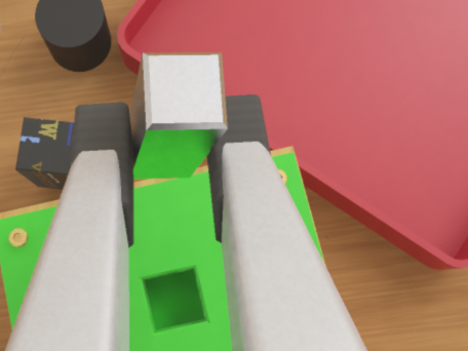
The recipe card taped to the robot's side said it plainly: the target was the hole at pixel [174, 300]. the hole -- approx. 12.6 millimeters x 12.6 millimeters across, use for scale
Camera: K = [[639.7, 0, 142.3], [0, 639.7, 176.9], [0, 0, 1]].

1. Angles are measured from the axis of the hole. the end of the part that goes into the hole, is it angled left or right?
left
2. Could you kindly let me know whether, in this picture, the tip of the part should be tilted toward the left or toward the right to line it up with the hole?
The tip should be tilted toward the right.
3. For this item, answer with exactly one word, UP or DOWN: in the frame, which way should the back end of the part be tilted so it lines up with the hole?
DOWN
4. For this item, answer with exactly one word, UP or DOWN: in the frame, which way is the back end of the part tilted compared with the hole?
UP
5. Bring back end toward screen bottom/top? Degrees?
Toward screen bottom, 2°
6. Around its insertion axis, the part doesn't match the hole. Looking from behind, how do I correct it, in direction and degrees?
Counter-clockwise by 10°
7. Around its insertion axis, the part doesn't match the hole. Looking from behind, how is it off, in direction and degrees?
Clockwise by 10°
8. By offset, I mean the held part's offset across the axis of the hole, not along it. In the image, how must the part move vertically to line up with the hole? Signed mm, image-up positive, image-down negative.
-30.9 mm
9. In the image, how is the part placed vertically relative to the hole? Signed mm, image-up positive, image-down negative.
+30.9 mm
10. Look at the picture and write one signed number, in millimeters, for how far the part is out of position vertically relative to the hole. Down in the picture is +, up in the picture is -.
-30.9 mm
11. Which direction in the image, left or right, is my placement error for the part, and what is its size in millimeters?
Left, 2.9 mm
